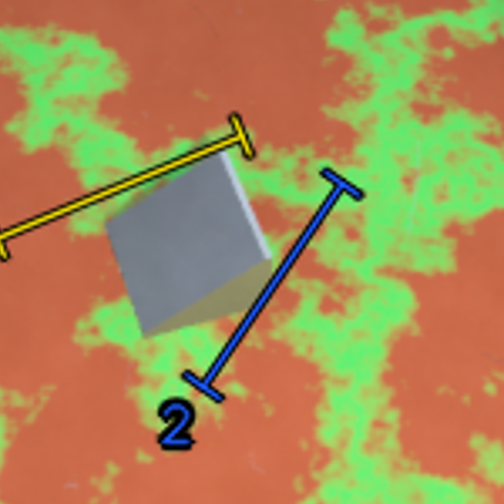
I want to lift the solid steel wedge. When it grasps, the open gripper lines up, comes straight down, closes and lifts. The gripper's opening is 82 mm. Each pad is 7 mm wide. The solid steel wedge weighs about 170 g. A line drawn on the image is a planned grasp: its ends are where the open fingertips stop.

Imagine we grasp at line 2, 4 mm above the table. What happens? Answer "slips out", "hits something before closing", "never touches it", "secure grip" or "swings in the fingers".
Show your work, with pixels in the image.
Open fingertips: (203, 386) and (342, 183)
Way in: clear.
The fingers overlap it by 20 mm from their tips.
They meet a corner or a slope.
That's too steep for friction to hold.
Answer: slips out
